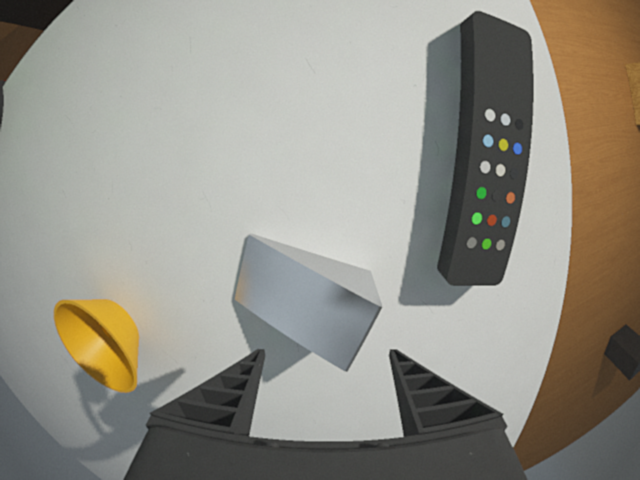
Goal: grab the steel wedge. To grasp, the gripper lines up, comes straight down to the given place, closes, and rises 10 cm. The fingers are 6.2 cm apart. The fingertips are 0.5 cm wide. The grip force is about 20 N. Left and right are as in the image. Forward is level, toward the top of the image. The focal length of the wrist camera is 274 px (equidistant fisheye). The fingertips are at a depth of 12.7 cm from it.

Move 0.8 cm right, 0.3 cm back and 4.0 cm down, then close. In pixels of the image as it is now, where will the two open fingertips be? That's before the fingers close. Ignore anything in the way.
(290, 313) and (389, 313)

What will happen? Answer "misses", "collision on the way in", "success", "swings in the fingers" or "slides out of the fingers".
slides out of the fingers

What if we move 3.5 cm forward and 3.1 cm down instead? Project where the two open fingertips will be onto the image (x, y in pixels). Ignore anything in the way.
(270, 264) and (385, 264)

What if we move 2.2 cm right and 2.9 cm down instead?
(311, 321) and (415, 318)

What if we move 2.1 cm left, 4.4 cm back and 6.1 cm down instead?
(258, 339) and (339, 341)

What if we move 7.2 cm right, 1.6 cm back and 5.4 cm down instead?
(384, 316) and (463, 311)
